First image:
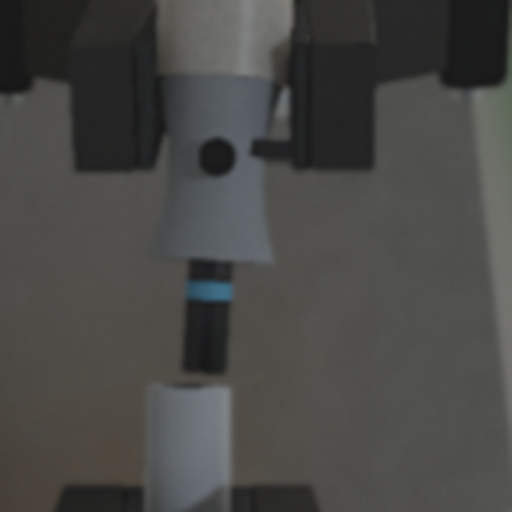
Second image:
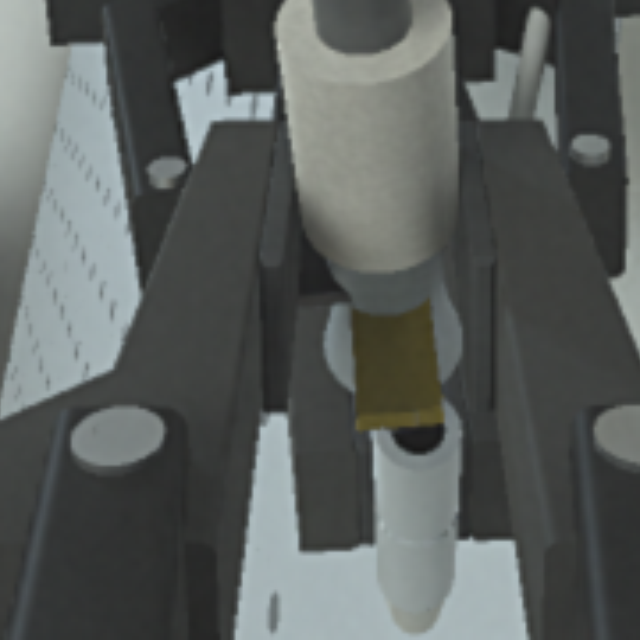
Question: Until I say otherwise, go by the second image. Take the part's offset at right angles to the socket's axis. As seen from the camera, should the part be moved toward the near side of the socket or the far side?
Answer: near
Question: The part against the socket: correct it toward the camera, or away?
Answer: toward the camera
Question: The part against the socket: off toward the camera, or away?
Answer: away
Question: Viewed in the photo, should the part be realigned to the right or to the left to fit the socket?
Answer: Right
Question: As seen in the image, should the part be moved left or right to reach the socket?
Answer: Right
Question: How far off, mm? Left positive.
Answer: 2 mm
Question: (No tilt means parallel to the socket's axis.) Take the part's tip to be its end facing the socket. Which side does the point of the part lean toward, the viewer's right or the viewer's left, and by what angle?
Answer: The viewer's right, 3.5°
